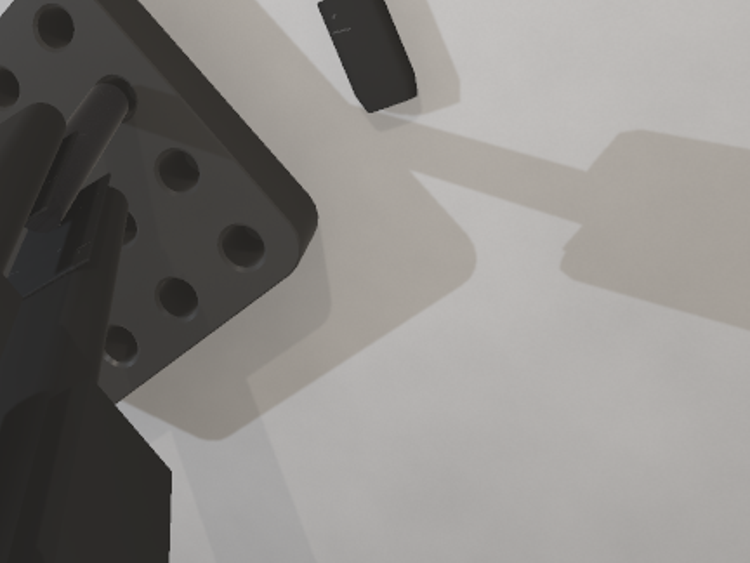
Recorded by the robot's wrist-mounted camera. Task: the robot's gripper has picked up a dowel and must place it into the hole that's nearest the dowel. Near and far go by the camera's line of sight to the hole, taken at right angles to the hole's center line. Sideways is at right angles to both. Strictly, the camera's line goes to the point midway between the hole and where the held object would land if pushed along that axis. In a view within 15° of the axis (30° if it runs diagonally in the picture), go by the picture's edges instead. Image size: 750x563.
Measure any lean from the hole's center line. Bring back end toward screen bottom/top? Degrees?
Toward screen top, 17°

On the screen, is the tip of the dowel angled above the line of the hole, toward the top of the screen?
Yes

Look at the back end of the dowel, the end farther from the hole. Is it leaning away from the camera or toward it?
Toward it

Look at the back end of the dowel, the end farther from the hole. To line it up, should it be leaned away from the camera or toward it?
Away

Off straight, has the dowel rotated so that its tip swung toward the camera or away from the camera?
Away from the camera
